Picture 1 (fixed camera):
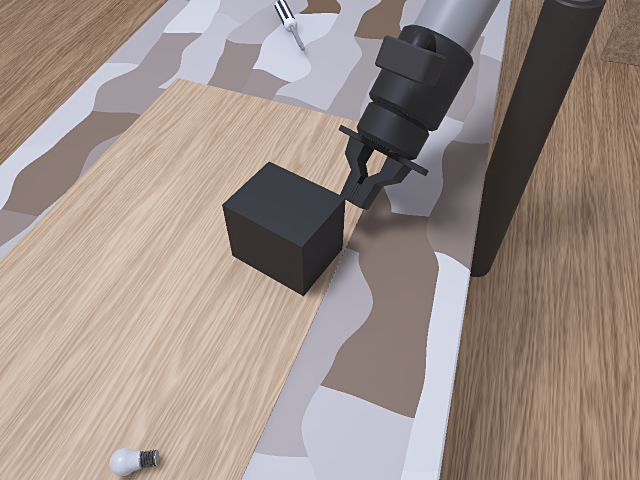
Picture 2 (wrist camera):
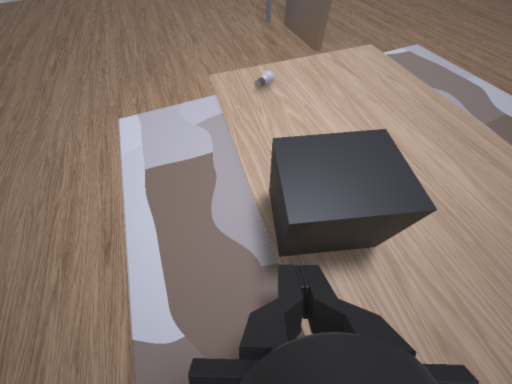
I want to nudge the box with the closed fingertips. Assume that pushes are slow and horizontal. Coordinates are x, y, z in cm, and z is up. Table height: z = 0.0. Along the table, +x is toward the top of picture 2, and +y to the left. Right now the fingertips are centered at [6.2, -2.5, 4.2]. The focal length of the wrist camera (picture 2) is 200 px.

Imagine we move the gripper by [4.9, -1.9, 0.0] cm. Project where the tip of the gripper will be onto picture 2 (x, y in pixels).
[315, 209]

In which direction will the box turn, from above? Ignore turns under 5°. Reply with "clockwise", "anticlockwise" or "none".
clockwise

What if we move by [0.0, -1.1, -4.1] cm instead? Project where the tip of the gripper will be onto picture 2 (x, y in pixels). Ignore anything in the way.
[303, 287]

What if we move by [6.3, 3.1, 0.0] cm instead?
[250, 194]

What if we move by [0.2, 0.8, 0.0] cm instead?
[284, 276]

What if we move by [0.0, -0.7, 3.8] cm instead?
[324, 267]
